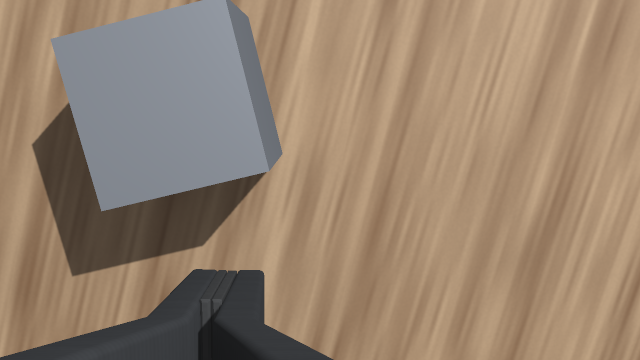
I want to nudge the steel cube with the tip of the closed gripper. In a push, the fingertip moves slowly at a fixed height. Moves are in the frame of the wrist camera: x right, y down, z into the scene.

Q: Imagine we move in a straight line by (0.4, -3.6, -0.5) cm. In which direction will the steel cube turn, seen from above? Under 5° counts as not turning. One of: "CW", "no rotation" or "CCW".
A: CCW

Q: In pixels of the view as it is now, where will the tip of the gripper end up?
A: (242, 152)

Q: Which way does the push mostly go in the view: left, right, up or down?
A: up

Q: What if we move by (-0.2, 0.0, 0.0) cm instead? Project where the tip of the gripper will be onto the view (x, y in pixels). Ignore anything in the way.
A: (220, 319)
